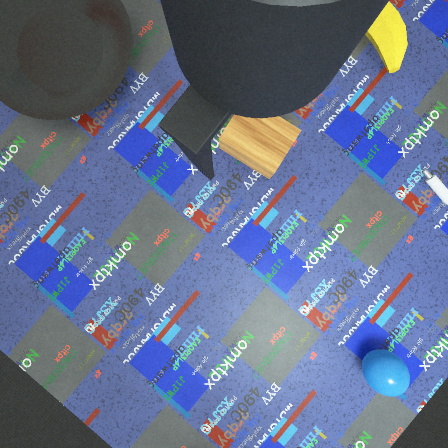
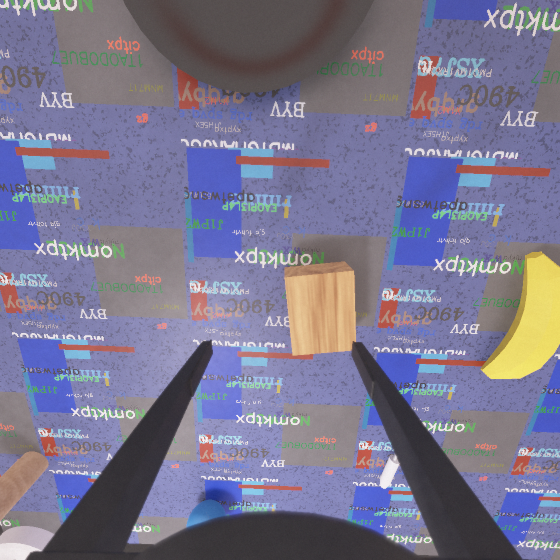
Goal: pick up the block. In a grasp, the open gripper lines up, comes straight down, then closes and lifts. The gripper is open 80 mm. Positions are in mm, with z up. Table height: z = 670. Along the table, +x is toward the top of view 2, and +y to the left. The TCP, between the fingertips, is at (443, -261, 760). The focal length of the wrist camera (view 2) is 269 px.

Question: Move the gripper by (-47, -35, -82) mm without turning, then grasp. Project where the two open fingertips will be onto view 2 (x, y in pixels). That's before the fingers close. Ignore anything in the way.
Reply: (276, 344) and (364, 345)

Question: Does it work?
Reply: No

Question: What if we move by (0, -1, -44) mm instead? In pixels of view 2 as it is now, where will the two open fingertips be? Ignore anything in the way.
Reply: (229, 315) and (338, 316)

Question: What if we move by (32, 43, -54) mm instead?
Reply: (169, 268) and (277, 269)

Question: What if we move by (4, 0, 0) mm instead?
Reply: (212, 340) and (352, 341)

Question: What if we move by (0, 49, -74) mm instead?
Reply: (176, 300) and (271, 301)
